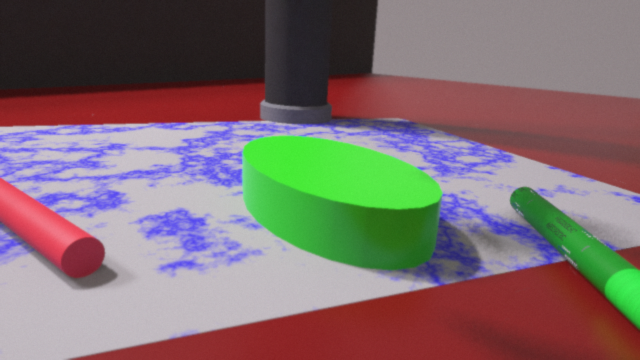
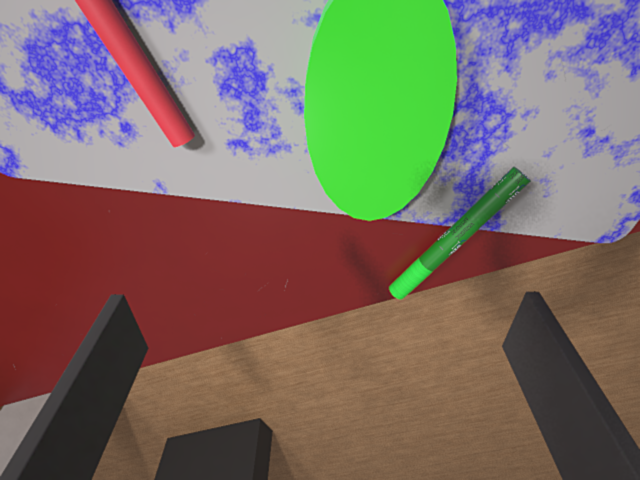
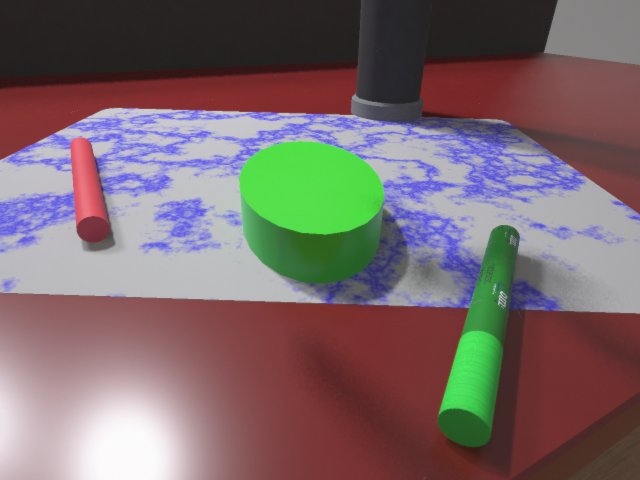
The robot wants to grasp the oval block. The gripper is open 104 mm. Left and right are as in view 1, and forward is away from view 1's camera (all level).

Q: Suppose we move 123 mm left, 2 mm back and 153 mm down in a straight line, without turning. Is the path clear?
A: Yes
